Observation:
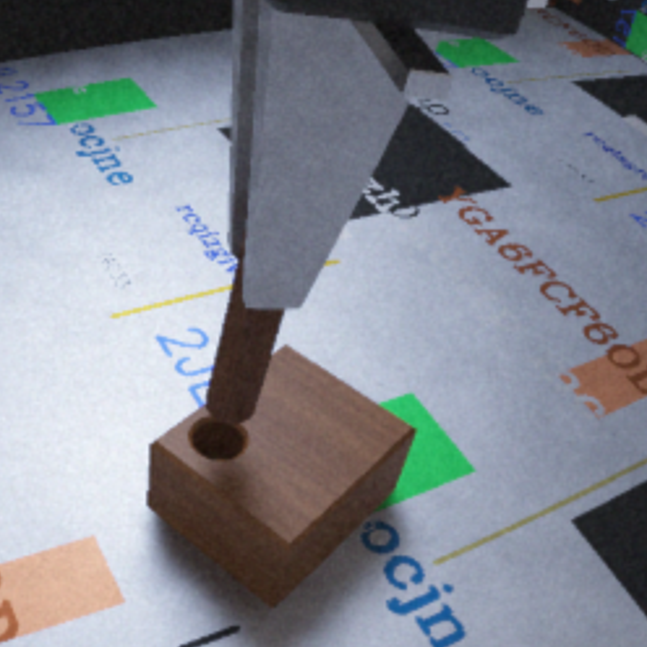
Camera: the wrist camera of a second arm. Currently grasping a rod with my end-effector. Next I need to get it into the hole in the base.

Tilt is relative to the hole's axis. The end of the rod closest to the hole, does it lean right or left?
It leans left.
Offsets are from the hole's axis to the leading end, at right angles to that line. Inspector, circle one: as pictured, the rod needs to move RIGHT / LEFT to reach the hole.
Left
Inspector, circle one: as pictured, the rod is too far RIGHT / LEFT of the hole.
Right
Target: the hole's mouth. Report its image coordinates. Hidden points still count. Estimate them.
(218, 437)
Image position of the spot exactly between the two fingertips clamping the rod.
(262, 277)
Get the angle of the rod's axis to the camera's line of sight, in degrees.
43.2 deg
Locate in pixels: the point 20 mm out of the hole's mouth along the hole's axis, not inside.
(223, 399)
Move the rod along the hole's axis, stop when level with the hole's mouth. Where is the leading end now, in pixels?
(224, 441)
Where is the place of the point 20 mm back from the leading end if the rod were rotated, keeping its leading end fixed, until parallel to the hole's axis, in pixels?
(235, 362)
